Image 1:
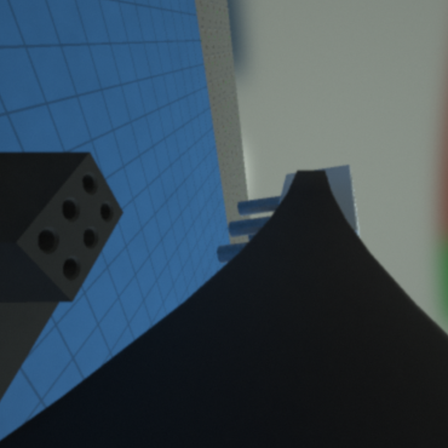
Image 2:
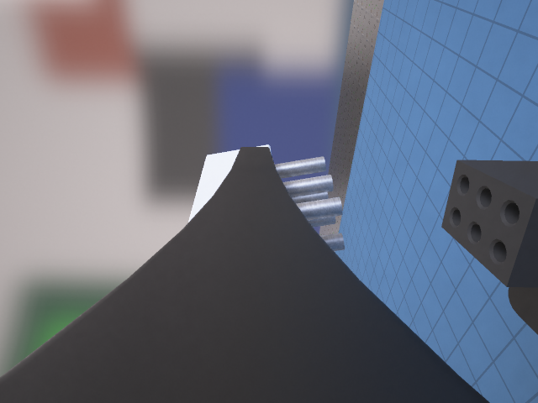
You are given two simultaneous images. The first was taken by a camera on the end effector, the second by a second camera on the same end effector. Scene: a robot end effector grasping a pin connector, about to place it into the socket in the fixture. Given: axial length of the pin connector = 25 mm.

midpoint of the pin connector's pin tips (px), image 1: (237, 245)
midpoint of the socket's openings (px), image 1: (81, 224)
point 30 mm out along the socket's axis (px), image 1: (231, 223)
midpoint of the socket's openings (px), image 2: (478, 215)
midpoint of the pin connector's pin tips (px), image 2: (333, 200)
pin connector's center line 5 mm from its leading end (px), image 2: (307, 203)
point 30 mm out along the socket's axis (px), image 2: (334, 213)
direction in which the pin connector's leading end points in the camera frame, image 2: [0.98, -0.16, -0.08]
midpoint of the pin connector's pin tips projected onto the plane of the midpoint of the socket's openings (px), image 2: (490, 202)
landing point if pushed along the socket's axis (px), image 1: (85, 245)

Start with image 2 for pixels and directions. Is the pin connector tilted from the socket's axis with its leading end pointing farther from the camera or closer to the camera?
closer

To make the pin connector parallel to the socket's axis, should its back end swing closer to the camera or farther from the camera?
closer

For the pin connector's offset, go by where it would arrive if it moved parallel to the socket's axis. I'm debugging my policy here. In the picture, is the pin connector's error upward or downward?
Upward

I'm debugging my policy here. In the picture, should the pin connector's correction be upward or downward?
Downward

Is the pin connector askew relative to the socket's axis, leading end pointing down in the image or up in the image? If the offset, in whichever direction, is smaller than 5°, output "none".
up

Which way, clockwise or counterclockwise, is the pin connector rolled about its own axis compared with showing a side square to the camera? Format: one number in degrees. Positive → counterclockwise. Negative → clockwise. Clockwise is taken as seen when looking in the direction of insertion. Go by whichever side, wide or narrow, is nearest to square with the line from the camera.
-35

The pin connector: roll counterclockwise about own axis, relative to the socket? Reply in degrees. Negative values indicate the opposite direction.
-12

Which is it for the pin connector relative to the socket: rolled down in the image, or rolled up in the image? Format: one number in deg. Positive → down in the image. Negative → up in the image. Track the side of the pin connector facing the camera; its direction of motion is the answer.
12

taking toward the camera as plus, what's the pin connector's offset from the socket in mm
+3.7 mm

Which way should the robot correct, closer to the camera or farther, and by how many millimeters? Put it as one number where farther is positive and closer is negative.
+3.7 mm
